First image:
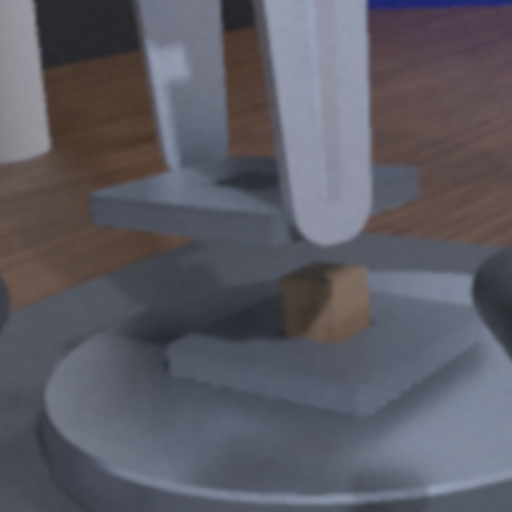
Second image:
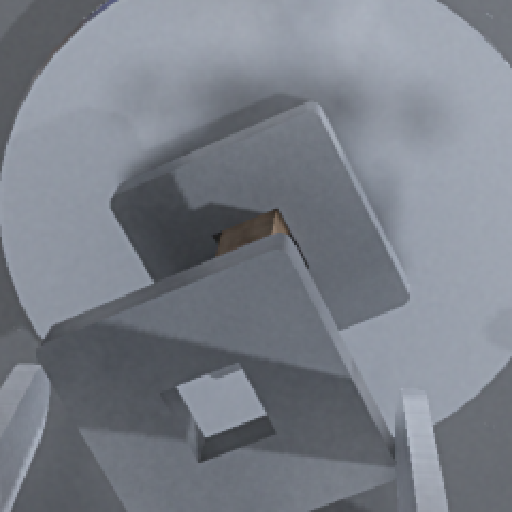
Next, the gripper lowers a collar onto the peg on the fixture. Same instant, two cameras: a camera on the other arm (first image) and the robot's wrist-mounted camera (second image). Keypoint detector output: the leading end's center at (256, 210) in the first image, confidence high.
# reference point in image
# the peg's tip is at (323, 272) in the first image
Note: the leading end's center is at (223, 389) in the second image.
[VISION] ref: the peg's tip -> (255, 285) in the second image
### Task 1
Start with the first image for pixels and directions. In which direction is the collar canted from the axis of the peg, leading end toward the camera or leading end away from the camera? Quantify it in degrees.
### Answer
2 degrees toward
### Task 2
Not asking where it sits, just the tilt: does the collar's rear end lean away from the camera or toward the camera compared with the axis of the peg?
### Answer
Away
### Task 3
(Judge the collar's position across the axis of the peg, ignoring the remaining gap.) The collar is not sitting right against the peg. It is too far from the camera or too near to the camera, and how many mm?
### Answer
Too near to the camera, by 1.5 mm.
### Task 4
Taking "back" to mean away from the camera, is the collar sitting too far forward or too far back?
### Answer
too far forward
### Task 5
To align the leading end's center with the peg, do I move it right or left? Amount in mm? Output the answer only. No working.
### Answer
12.0 mm right
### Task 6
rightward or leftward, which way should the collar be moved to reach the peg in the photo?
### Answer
rightward
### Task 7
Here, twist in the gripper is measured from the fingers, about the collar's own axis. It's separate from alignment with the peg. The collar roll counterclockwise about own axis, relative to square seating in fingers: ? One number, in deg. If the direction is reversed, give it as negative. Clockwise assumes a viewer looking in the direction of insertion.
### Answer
29
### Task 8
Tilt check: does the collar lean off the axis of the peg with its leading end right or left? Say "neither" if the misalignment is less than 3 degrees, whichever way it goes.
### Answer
neither
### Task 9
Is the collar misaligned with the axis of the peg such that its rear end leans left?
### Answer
No
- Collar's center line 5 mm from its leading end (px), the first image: (254, 185)
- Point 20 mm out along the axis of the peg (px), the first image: (315, 172)
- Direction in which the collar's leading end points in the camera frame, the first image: [0.06, 0.98, 0.18]
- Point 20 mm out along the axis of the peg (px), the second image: (242, 358)
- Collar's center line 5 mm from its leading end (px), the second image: (219, 410)
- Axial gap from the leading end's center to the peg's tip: 13.9 mm
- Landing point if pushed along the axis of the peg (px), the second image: (234, 336)
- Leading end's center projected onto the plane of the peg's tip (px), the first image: (262, 279)
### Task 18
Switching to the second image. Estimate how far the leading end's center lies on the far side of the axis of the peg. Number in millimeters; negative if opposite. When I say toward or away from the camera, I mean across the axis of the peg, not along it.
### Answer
11.9
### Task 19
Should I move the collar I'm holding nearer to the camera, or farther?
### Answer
I should move it nearer.
